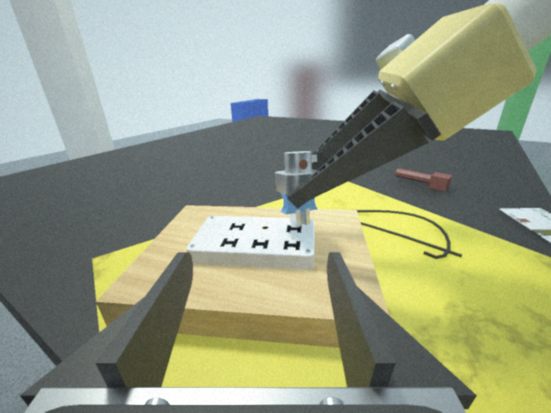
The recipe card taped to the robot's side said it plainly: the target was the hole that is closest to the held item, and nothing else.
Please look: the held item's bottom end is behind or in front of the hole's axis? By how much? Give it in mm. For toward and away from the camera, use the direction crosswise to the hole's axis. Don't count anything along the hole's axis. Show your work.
Bottom at (299, 223), hole at (294, 228)
Gap along the axis ≈ 5.8 mm
Pushed straight in, it lands at (299, 229)
Its miss has a component of 0.4 px toward the viewer
Scale that way ≈ 0.53 px/mm
Offset = 0.4 / 0.53 = 0.8 mm
=> 0.8 mm in front

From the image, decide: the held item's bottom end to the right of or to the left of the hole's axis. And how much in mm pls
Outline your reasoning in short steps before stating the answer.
Bottom at (299, 223), hole at (294, 228)
Gap along the axis ≈ 5.8 mm
Pushed straight in, it lands at (299, 229)
Its miss has a component of 5.8 px to the right
Scale that way ≈ 1.04 px/mm
Offset = 5.8 / 1.04 = 5.6 mm
=> 5.6 mm right

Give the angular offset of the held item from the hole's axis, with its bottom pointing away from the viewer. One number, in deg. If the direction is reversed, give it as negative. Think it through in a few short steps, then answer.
If it were straight, the held item would be seen about 60° from end-on
It's seen about 72° from end-on
Its top leans 72 - 60 = 12° away from the viewer, so its bottom points toward the viewer
=> -12

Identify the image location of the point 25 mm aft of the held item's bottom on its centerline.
(299, 198)

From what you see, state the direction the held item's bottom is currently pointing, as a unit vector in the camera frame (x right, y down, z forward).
[0.05, 0.97, 0.24]

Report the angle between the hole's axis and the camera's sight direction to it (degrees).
59

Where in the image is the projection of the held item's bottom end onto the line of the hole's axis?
(293, 223)

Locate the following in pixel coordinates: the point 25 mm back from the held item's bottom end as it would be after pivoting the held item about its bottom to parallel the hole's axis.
(300, 200)
